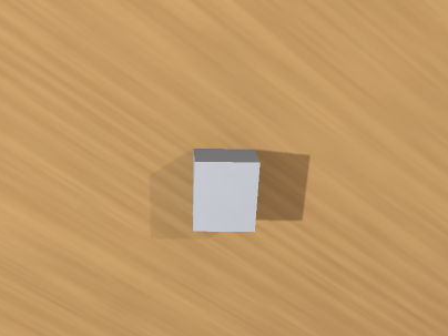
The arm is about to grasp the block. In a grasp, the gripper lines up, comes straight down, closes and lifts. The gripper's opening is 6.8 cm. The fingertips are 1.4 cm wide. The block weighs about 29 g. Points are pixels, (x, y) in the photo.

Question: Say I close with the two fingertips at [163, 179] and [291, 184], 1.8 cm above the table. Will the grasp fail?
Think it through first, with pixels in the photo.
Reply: Way in: clear.
The fingers overlap it by 0.7 cm from their tips.
Width at the pads: 3.2 cm
Once gripped, the pads press on it head-on.
Weight: about 29 g
Center of mass: [224, 189], 0.6 cm horizontally from the middle of where it's gripped
The pads can hold that.
Answer: No
